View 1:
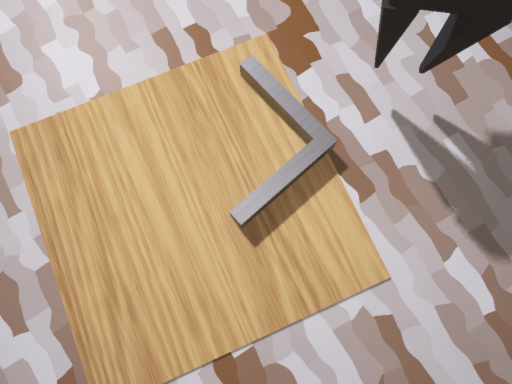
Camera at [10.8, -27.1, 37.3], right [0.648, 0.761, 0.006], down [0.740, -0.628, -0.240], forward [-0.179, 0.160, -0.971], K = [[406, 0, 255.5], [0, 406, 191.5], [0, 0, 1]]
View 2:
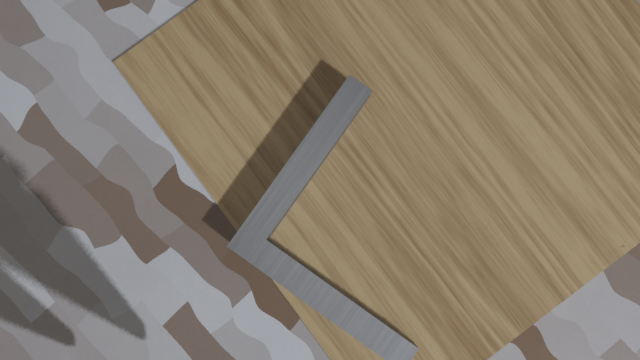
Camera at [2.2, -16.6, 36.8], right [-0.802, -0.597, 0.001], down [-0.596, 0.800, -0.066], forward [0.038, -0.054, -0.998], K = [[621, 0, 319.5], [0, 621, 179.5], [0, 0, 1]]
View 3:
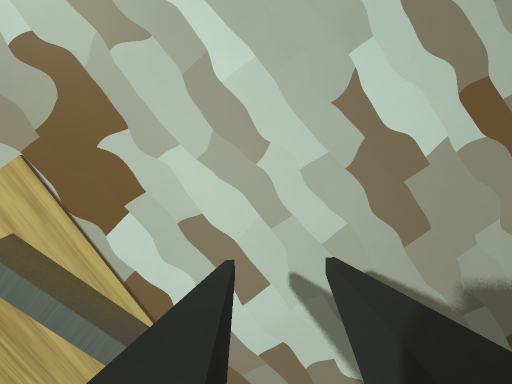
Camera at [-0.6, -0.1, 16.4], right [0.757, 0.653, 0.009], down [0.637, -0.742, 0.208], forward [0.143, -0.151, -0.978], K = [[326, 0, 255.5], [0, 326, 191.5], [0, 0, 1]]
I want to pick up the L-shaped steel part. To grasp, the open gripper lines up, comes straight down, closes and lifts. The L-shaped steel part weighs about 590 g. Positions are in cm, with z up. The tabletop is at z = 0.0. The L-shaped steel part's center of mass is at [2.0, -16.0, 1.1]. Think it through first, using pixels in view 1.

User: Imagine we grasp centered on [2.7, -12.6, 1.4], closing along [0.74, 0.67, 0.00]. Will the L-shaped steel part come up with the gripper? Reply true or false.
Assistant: Open fingertips: [294, 121] and [334, 126]
Their height above the table: 1.4 cm
Way in: a finger hits the L-shaped steel part at [295, 120].
Answer: false
